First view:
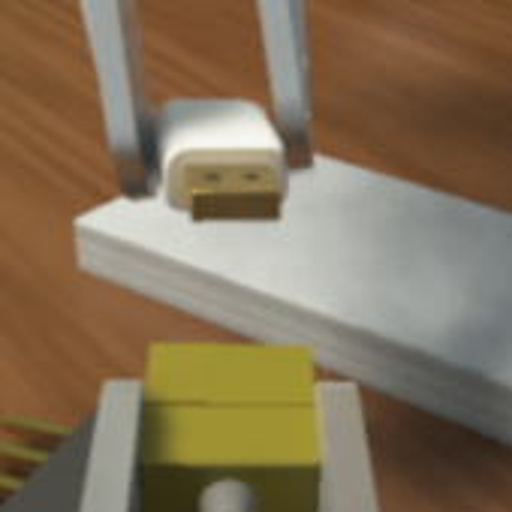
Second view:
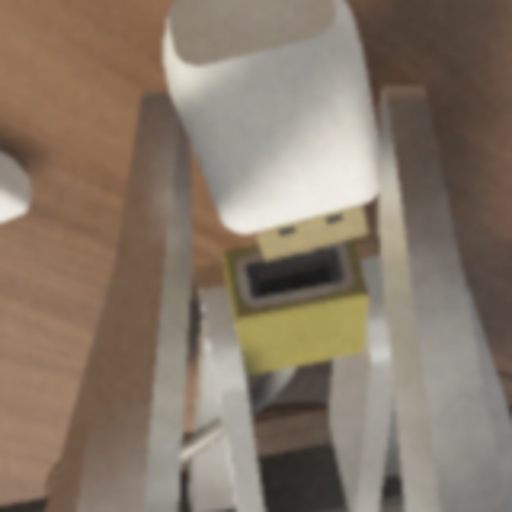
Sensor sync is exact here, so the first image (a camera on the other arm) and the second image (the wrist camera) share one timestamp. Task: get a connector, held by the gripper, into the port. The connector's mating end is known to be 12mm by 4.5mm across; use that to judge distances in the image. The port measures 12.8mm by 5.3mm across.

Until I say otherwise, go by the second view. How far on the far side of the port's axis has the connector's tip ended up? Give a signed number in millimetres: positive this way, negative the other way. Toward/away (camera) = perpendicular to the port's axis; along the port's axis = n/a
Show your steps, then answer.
The second view: leading end at (313, 230), port at (294, 272)
The first view: leading end at (236, 205), port at (230, 382)
Let g be the gap along the axis, d the offset away from the second view's camera, and s the offset to the right in the second view
s ≈ 2.3 mm
In the second view it looks 4.6 mm out along the axis: 0.37 g + 0.93 d - 0.01 s = 4.6
In the first view it looks 23.3 mm out along the axis: 0.51 g - 0.84 d + 0.17 s = 23.3
Solving: g = 32.1 mm, d = -7.8 mm
Answer: -7.8
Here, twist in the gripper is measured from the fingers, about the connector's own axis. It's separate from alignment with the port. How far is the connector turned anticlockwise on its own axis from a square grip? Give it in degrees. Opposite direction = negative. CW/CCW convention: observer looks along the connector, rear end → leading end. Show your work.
Across its leading end, its midline runs from (261, 244) to (364, 217)
Square in the fingers, that would run from (260, 235) to (366, 226)
So it's rolled about 11° anticlockwise
Answer: 11
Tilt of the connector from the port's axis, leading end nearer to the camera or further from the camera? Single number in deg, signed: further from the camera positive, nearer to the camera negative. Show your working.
If it were straight, the connector would be seen about 23° from end-on
It's seen about 28° from end-on
Its rear end leans 28 - 23 = 5° further from the camera, so its leading end points nearer to the camera
Answer: -5
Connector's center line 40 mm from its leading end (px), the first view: (206, 127)
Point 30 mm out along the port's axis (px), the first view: (230, 267)
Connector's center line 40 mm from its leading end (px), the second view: (254, 28)
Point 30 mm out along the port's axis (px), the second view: (292, 176)
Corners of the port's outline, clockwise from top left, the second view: (244, 263), (337, 245), (345, 281), (251, 300)
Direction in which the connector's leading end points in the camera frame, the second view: [0.13, 0.47, 0.87]
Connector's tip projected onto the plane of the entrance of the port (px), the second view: (312, 326)
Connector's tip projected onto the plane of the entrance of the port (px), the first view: (237, 321)
